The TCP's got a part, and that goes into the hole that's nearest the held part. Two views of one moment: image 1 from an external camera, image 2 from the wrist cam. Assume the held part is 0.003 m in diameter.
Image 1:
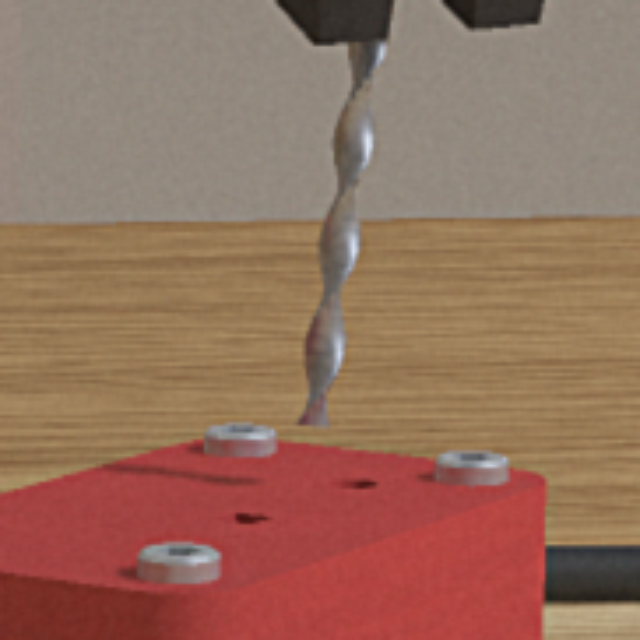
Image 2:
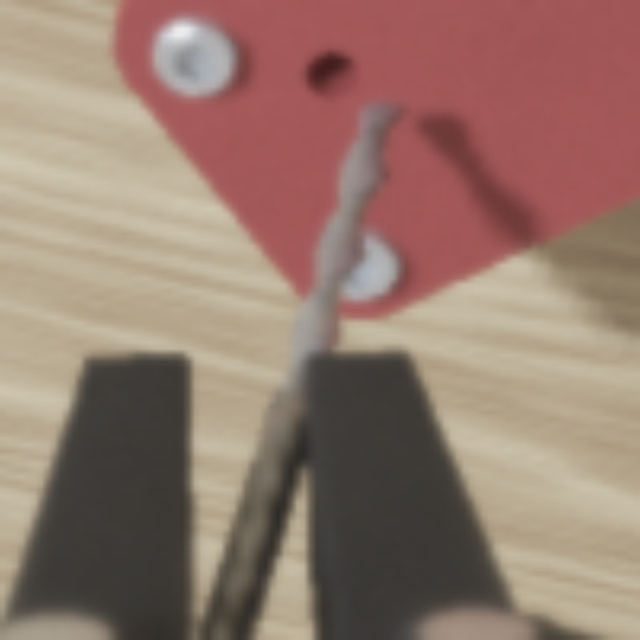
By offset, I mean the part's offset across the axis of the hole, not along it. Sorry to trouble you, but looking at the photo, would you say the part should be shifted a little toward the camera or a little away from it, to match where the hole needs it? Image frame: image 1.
away

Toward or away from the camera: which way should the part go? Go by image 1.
Away from the camera

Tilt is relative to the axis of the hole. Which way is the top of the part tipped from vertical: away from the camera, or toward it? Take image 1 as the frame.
away

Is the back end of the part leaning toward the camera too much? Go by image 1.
No

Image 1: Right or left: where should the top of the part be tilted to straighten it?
left

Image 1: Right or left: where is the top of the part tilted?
right
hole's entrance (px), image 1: [353, 483]
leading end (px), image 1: [313, 426]
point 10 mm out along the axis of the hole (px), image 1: [355, 349]
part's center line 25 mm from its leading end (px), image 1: [361, 85]
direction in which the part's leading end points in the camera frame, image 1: [-0.14, 0.99, -0.01]
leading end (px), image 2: [384, 111]
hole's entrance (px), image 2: [332, 75]
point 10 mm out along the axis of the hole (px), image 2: [327, 163]
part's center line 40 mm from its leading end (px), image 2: [251, 553]
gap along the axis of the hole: 4.6 mm
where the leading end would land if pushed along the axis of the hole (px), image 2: [385, 71]
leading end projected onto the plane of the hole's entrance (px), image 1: [312, 488]

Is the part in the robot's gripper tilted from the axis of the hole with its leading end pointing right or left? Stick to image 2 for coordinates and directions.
right

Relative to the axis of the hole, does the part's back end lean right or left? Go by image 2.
left
